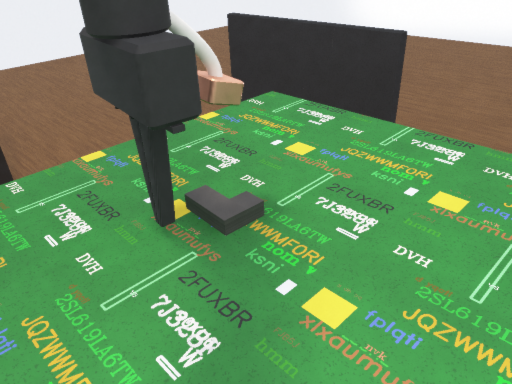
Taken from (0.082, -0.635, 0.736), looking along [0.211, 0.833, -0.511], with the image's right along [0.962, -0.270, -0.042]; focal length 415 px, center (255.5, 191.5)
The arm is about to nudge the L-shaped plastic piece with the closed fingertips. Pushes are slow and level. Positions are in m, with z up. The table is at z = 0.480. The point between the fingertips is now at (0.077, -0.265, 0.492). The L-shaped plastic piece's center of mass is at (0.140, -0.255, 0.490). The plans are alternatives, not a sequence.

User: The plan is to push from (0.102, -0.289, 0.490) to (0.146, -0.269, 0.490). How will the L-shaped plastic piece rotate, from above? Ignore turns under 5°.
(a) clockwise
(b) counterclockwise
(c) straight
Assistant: b

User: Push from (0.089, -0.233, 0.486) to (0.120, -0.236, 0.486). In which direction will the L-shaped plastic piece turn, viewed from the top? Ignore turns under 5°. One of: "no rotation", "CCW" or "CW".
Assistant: CW

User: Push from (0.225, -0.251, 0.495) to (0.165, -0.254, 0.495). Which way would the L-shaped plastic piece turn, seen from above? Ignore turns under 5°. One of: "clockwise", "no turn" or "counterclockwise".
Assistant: no turn

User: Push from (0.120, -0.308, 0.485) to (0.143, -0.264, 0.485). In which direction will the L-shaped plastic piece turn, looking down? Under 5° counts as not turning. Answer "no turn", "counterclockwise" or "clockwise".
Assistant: counterclockwise

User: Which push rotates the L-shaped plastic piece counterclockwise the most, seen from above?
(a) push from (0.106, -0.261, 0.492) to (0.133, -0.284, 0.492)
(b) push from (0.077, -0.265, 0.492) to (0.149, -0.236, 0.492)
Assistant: (a)

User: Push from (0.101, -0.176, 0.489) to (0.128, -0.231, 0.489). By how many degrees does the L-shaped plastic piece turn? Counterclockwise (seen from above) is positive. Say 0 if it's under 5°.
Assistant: 0

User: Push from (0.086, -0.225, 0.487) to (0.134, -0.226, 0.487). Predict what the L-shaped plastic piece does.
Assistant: It slides, and turns clockwise by about 40° (seen from above).

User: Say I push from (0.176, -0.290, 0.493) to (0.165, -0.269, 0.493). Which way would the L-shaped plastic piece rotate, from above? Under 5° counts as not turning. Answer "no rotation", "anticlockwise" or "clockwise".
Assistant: anticlockwise

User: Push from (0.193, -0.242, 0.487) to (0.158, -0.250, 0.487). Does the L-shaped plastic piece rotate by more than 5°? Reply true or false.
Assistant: false

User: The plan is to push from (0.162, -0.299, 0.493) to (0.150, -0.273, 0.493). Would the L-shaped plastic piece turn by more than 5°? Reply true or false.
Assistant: false

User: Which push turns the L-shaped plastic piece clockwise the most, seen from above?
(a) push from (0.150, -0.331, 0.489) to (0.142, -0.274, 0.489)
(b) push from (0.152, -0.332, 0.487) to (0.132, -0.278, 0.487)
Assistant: (b)

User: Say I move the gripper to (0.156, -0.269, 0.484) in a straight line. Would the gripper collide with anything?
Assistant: Yes
